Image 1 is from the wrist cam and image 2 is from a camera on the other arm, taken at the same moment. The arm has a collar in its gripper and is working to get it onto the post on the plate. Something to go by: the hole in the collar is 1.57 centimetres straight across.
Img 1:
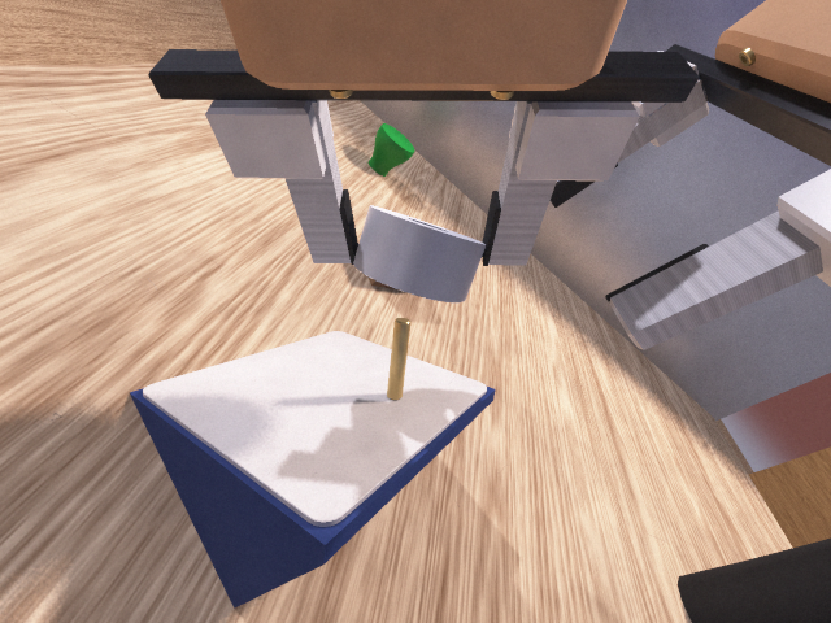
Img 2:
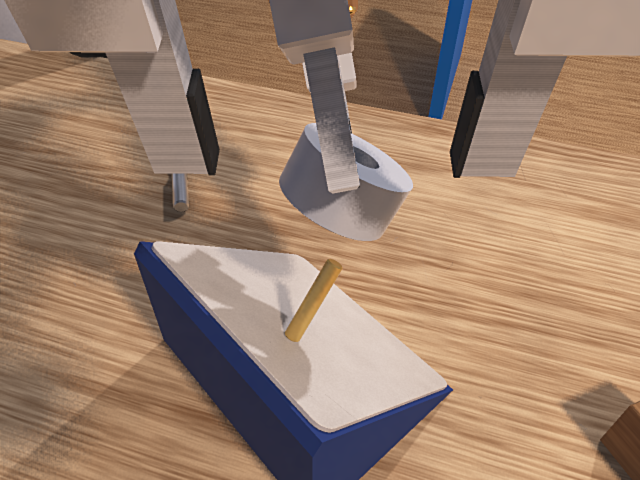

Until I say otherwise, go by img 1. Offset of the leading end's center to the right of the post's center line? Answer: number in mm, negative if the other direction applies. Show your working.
Leading end at (410, 280), post at (402, 319)
Gap along the axis ≈ 19.1 mm
Pushed straight on, it lands at (404, 329)
Its miss has a component of 2.9 px to the right
Scale that way ≈ 2.5 px/mm
Offset = 2.9 / 2.5 = 1.2 mm
So: +1.2

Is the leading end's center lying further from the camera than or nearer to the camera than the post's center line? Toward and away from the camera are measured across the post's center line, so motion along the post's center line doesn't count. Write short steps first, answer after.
Img 1: leading end at (410, 280), post at (402, 319)
Img 2: leading end at (332, 204), post at (335, 262)
Let g be the gap along the axis, d the offset away from img 1's camera, and s the offset to the right in img 1
s ≈ 1.1 mm
In img 1 it looks 14.7 mm out along the axis: 0.96 g + 0.3 d = 14.7
In img 2 it looks -11.9 mm across the axis (right is positive): 1.0 d + 0.05 s = -11.9
Solving: g = 19.0 mm, d = -12.0 mm
So: Nearer

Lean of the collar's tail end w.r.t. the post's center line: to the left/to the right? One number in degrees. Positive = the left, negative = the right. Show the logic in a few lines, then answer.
Leading end at (410, 280)
20 mm back along its center line: (427, 228)
If it were straight, that would be at (416, 225)
The difference has a component of 11.1 px to the right
At about 2.81 px/mm, that's 11.1 / 2.81 = 4.0 mm
Its tail end leans asin(4.0 / 20) = 12° that way, so its leading end points to the left
So: -12
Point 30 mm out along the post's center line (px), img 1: (411, 247)
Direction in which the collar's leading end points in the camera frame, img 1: [-0.31, 0.92, 0.26]
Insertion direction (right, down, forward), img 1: [-0.11, 0.96, 0.27]
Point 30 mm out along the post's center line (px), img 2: (375, 195)
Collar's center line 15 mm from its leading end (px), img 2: (351, 170)
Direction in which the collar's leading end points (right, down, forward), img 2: [-0.46, 0.77, 0.44]
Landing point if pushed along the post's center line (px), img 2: (307, 247)
